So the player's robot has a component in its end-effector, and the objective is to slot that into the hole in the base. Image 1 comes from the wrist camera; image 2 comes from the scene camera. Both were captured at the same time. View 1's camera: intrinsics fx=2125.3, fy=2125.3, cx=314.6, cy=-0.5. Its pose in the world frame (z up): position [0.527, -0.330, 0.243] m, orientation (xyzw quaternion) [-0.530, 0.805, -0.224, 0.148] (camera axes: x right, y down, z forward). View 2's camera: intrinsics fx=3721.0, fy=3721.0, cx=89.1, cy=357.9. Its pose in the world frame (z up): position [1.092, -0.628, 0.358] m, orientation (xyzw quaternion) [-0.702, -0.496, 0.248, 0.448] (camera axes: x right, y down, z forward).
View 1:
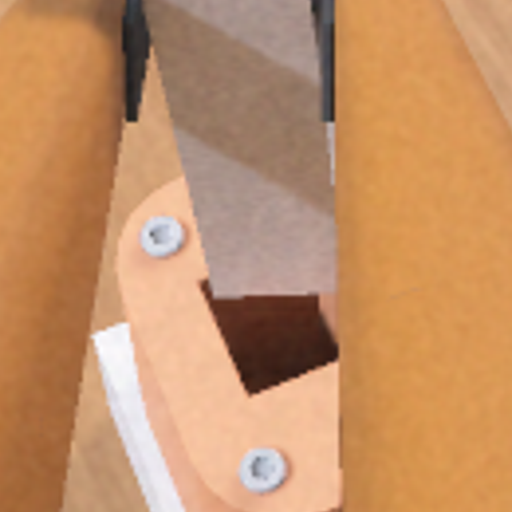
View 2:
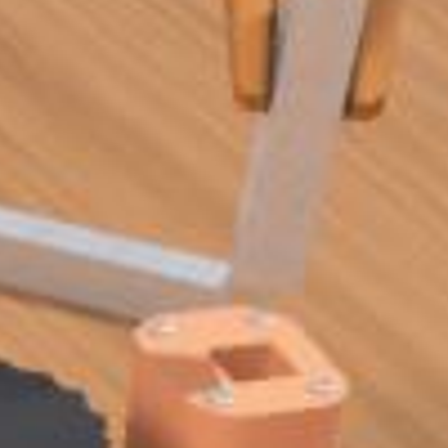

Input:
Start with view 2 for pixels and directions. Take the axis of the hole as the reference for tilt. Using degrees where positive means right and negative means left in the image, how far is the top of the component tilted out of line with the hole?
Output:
4°

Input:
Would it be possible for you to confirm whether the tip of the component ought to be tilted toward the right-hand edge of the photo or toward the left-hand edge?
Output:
It ought to be tilted toward the right-hand edge.

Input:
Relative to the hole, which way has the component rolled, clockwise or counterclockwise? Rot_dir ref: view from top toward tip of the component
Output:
clockwise

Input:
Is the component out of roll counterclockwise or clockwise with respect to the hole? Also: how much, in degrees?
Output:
23° clockwise

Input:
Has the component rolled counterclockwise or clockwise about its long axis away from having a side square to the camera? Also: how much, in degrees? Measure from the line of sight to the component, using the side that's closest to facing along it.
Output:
Unclear from this view: somewhere between 17° clockwise and 14° counterclockwise. A closer look or another angle would help.

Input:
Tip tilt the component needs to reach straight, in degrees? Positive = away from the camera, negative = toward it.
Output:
-3°

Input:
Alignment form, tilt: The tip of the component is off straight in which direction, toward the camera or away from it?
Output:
The tip is off straight by 3° away from the camera.
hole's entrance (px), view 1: (284, 313)
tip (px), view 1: (281, 237)
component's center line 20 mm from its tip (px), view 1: (260, 117)
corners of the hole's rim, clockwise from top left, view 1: (198, 281), (319, 233), (372, 346), (248, 396)
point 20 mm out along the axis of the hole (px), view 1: (281, 222)
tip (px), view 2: (264, 273)
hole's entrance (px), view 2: (252, 361)
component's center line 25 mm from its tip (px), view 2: (293, 145)
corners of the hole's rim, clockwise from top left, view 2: (204, 348), (270, 340), (301, 375), (235, 383)
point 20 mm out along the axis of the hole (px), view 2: (266, 257)
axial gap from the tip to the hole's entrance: 17 mm
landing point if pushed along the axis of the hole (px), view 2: (253, 361)
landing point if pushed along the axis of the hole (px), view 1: (284, 313)
